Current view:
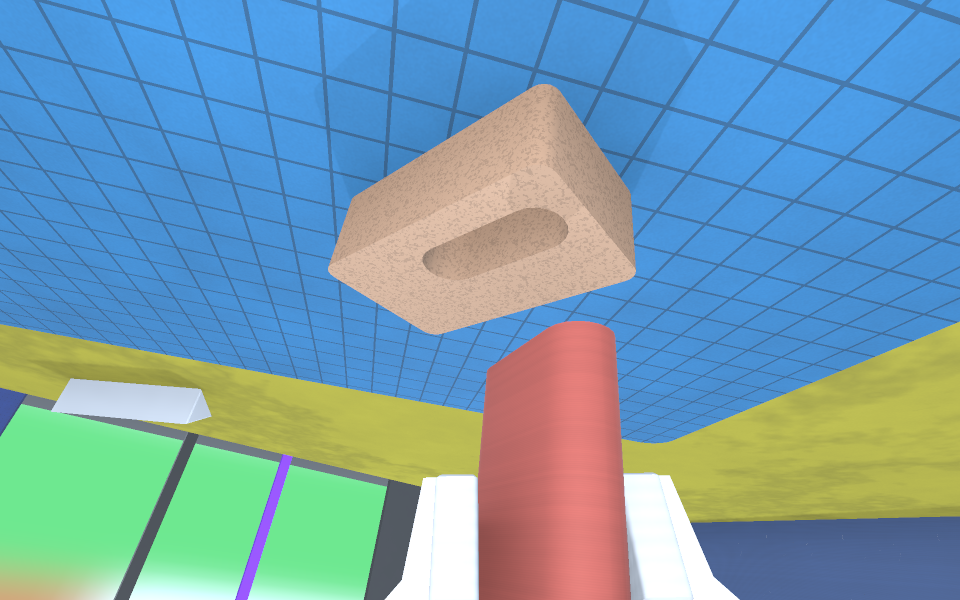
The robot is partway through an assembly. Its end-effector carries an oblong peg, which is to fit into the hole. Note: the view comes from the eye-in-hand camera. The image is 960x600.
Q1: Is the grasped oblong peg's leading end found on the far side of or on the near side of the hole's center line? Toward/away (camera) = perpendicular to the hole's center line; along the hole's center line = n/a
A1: far side

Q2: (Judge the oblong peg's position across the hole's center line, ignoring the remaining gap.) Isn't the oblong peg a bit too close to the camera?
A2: No

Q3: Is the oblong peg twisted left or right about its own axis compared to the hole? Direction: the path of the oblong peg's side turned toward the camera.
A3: left

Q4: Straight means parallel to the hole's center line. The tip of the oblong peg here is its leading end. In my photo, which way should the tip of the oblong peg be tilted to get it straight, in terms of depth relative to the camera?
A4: Away from the camera

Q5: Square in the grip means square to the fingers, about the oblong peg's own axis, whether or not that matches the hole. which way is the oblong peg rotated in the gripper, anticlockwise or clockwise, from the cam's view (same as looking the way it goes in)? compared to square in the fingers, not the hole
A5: clockwise

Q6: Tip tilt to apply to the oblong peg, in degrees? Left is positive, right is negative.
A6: -2°

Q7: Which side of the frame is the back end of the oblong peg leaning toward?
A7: Right

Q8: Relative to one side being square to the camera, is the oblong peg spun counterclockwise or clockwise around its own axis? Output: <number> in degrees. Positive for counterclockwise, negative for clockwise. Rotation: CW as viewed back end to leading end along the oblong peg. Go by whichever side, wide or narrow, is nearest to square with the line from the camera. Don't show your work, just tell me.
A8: -31

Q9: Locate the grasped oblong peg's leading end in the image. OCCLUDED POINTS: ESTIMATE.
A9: (544, 357)

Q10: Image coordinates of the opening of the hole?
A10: (490, 248)

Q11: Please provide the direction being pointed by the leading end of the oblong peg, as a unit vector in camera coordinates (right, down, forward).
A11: [0.09, -0.86, 0.49]

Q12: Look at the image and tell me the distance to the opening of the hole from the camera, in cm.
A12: 11.1 cm

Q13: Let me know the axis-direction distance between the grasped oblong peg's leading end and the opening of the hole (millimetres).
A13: 23.5

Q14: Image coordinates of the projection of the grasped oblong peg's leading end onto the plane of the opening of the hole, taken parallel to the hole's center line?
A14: (548, 269)
